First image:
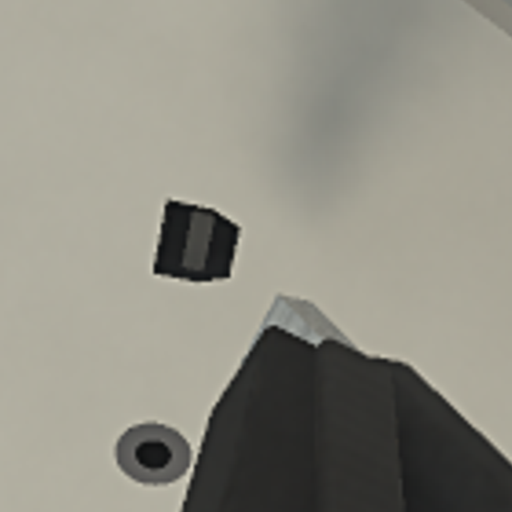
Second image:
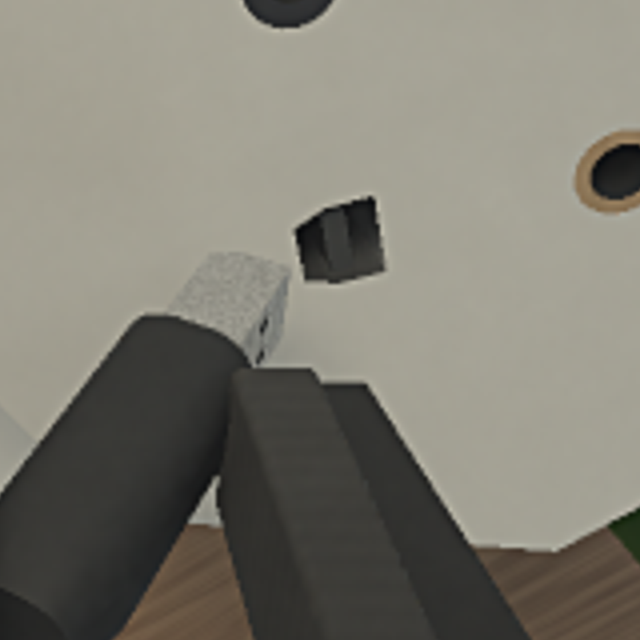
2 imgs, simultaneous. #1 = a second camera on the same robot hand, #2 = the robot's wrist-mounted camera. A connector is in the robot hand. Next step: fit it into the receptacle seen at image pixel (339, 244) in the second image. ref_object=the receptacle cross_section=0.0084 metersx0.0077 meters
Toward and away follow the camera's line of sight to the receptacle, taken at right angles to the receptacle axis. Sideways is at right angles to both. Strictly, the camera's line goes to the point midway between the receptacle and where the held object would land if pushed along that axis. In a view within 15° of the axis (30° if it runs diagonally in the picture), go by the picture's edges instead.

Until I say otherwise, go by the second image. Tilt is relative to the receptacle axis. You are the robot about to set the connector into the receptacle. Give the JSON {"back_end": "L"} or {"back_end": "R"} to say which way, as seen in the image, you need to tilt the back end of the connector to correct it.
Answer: {"back_end": "R"}
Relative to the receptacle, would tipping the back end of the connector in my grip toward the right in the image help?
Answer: Yes
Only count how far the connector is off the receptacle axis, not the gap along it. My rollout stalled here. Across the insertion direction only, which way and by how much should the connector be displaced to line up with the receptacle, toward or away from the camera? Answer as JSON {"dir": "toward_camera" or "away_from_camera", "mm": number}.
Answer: {"dir": "away_from_camera", "mm": 5.1}
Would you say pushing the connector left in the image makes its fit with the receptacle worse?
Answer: Yes
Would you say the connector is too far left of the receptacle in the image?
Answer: Yes
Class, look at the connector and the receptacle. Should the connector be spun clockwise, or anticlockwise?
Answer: anticlockwise
